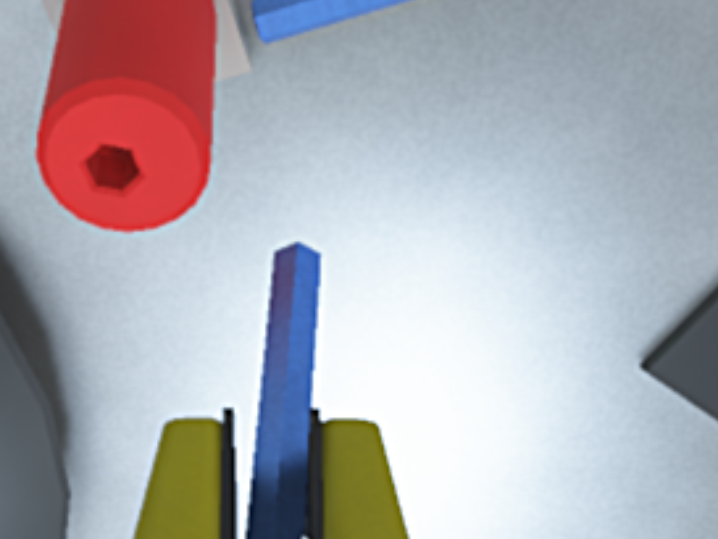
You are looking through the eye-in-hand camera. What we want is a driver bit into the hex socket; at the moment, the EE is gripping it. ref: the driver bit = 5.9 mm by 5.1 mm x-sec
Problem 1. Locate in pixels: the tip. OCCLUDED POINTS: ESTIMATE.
[297, 261]

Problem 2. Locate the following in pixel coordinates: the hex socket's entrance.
[112, 170]

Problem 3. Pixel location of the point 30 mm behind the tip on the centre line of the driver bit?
[281, 457]

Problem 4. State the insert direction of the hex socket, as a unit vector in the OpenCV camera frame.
[-0.01, -0.73, 0.68]

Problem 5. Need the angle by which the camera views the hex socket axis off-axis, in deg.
32°

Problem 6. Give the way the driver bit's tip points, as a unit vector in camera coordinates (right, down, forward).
[0.06, -0.74, 0.67]

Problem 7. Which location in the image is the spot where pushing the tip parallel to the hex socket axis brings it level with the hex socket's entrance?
[295, 200]

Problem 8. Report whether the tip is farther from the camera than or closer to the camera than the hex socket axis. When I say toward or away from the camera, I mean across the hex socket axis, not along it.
Farther

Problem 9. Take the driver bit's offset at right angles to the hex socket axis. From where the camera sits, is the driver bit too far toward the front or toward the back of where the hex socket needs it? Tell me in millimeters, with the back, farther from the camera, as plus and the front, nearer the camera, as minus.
+3 mm

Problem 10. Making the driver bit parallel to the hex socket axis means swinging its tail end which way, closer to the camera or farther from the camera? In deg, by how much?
Closer, 2°

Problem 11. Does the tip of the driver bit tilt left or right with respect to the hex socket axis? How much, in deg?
Right, 4°

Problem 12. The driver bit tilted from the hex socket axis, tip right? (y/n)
Yes

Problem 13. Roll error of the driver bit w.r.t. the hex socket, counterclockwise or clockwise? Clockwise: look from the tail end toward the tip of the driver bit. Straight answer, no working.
Clockwise

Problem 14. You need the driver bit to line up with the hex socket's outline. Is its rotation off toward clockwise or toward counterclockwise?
It's off toward clockwise.

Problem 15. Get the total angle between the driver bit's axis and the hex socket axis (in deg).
4°
